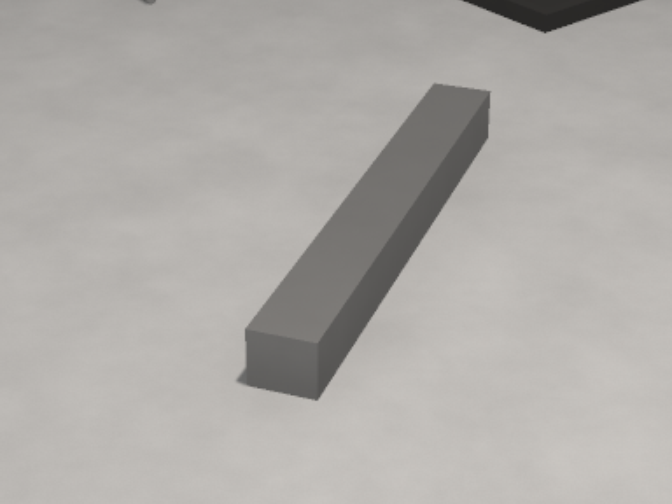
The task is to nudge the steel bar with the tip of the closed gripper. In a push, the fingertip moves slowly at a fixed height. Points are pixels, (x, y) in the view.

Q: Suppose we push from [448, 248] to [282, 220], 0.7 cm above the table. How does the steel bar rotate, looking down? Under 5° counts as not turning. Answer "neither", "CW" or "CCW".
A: CW
